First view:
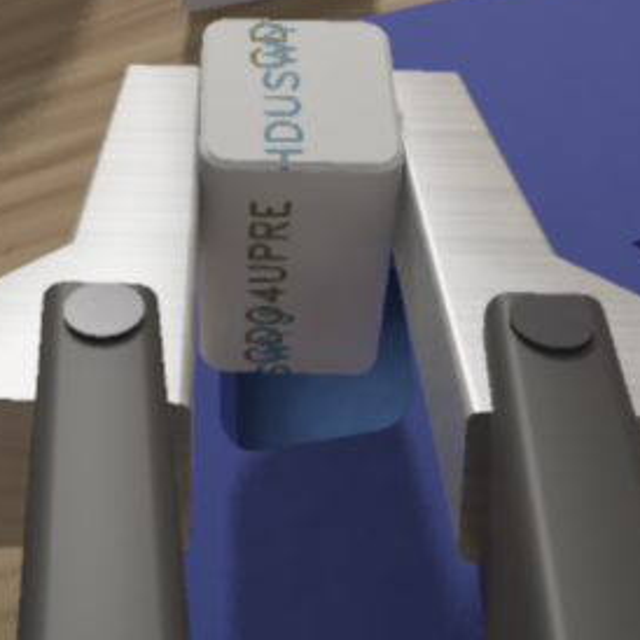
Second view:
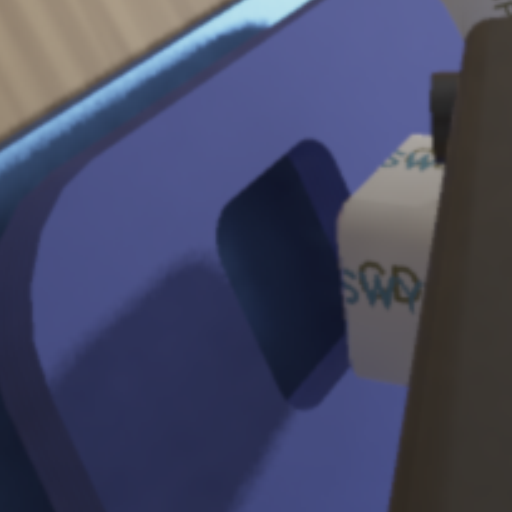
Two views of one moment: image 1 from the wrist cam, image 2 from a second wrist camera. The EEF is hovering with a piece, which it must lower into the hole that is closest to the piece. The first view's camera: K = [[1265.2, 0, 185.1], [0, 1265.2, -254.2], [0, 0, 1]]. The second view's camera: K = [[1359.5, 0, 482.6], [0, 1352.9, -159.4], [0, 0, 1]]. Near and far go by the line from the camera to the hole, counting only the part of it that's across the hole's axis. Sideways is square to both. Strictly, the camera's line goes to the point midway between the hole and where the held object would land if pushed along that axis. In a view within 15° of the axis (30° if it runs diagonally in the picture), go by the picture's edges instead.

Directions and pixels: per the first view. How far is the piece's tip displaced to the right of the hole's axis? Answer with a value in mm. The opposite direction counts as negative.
0.1
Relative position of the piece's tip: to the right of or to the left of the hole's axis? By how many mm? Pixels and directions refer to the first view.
0.1 mm right
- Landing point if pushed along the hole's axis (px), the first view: (312, 340)
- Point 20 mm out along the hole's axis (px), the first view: (235, 212)
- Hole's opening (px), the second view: (309, 267)
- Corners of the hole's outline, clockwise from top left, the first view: (220, 271), (395, 234), (419, 422), (219, 457)
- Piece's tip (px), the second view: (383, 250)
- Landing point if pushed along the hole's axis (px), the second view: (309, 268)
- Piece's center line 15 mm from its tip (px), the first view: (292, 183)
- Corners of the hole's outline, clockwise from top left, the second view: (202, 223), (319, 124), (401, 305), (297, 431)
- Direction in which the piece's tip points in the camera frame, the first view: [0.00, 0.84, 0.54]
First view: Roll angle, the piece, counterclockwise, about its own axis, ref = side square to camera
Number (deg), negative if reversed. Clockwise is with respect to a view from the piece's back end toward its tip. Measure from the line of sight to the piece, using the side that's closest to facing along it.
5
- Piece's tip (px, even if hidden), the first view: (285, 294)
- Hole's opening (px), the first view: (311, 340)
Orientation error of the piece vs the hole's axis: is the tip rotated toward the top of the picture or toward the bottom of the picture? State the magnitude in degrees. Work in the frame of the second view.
19 degrees up
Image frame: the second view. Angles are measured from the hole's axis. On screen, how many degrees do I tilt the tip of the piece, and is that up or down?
19°, down
